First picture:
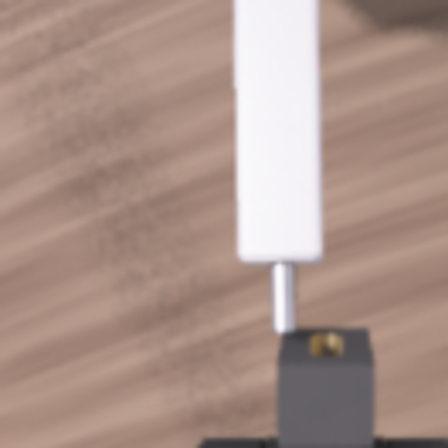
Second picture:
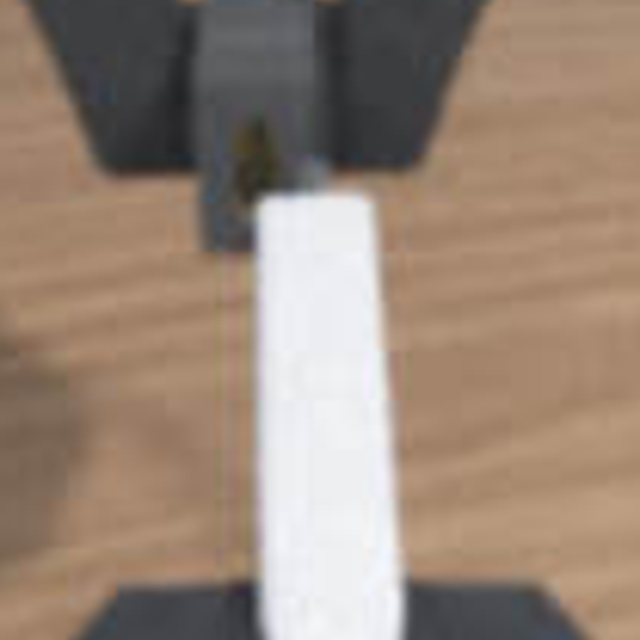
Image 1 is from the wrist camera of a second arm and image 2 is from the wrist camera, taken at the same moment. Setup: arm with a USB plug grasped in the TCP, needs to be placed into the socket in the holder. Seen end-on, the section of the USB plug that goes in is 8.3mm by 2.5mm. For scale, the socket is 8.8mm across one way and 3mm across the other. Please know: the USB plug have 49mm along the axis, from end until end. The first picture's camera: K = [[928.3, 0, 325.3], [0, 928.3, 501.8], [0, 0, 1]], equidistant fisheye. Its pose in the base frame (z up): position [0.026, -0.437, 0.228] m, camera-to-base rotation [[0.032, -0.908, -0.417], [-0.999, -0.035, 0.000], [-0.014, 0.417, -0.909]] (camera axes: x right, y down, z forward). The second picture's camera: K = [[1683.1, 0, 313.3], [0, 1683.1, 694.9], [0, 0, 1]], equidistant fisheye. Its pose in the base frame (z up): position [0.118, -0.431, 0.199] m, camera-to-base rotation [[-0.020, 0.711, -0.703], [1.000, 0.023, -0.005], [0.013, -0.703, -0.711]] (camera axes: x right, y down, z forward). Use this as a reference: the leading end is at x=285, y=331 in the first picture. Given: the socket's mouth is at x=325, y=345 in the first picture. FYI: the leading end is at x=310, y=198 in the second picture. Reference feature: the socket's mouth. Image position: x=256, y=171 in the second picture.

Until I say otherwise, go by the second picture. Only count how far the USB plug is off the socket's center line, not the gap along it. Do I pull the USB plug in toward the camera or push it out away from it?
Pull it in toward the camera, 2 mm.

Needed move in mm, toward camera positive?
2 mm

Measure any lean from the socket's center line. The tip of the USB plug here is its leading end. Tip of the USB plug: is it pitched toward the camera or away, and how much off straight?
Toward, 12°

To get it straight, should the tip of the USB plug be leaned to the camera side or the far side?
Lean it 12° to the far side.

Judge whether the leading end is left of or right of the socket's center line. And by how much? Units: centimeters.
right, 0.4 cm
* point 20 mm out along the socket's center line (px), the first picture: x=325, y=144
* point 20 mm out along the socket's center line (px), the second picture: x=251, y=310
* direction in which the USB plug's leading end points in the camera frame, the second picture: [-0.03, -0.84, 0.54]
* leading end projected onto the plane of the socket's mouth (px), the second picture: x=310, y=192
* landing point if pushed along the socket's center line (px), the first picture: x=285, y=340
